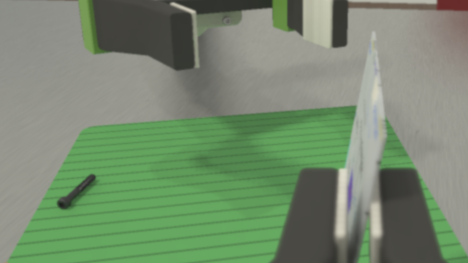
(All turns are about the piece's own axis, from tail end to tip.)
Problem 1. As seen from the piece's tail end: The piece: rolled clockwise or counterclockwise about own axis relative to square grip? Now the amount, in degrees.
10.9 deg clockwise
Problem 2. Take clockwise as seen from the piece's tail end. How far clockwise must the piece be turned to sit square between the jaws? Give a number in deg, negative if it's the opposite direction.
-10.9
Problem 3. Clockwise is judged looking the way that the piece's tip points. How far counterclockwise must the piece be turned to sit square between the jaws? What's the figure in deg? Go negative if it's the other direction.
10.9
